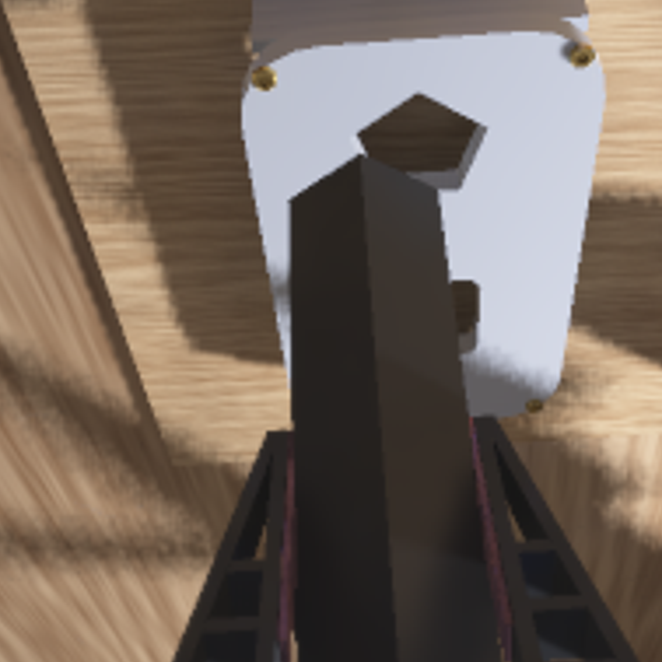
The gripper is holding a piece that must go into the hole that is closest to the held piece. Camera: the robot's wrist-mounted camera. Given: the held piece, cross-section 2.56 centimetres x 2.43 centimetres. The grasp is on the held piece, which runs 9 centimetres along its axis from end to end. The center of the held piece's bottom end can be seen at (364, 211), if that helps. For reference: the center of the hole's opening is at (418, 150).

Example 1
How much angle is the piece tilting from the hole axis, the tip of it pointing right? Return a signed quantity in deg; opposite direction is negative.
0

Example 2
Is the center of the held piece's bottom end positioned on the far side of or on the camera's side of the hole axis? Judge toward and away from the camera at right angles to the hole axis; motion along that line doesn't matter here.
camera's side

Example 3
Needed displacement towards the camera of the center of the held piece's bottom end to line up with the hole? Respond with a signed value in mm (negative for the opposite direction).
-6.3
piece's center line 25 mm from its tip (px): (372, 323)
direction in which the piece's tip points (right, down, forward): [-0.05, -0.80, 0.60]
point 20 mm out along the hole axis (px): (427, 226)
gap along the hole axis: 21.2 mm
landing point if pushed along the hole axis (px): (358, 130)
